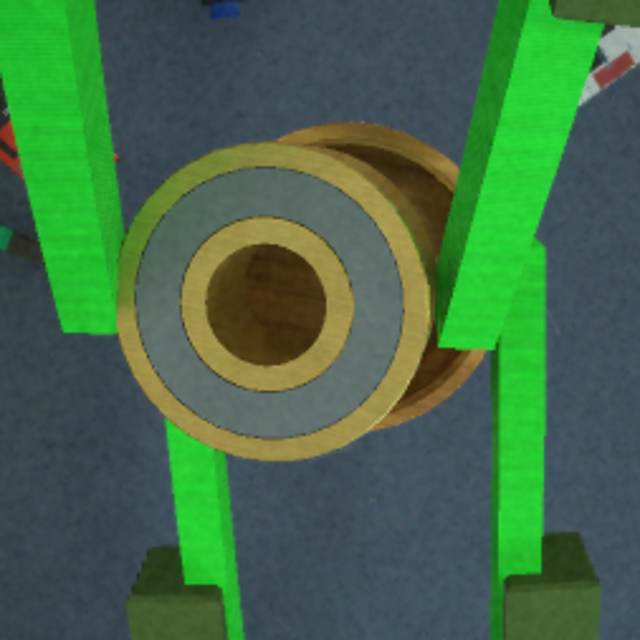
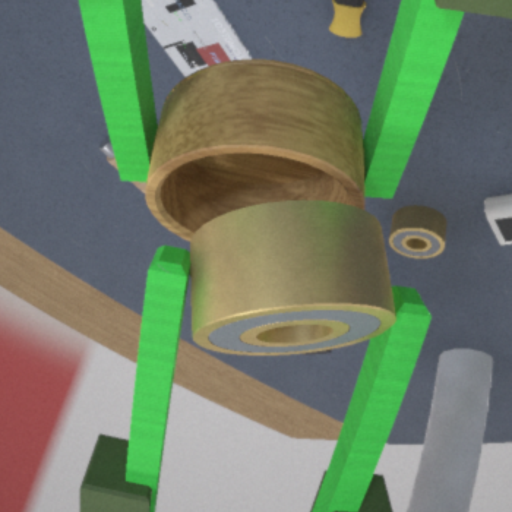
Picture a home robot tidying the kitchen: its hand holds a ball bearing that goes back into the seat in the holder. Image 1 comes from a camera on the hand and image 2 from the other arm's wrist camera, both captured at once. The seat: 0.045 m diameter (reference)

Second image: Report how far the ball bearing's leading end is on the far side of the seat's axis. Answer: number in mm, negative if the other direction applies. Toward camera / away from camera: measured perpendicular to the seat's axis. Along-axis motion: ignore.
+1.1

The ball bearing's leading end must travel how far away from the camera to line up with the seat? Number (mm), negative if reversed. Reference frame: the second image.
-1.1

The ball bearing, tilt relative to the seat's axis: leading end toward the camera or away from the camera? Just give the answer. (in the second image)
Toward

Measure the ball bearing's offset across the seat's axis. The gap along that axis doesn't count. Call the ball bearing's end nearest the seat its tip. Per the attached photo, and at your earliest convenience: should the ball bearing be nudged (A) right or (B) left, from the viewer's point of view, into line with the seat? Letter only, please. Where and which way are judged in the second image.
B

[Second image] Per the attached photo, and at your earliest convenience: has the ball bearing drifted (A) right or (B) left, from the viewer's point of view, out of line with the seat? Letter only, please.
A

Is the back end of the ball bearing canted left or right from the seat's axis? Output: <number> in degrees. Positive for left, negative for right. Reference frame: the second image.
-7

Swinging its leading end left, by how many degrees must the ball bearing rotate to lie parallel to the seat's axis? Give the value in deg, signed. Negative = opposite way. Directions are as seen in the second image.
-7
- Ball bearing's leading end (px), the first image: x=295, y=286
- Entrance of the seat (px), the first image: x=347, y=282
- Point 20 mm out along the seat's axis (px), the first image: x=346, y=305
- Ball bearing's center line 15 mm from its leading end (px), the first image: x=275, y=299
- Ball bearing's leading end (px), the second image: x=286, y=243
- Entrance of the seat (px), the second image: x=254, y=210
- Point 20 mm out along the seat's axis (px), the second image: x=248, y=290
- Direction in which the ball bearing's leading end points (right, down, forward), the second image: [-0.08, -0.87, 0.48]
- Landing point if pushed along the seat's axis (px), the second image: x=287, y=215
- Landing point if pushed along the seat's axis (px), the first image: x=298, y=278

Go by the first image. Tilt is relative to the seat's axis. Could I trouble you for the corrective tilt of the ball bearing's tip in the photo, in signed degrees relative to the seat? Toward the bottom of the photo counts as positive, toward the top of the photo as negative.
-3°

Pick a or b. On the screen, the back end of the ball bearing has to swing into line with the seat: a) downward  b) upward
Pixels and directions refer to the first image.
a
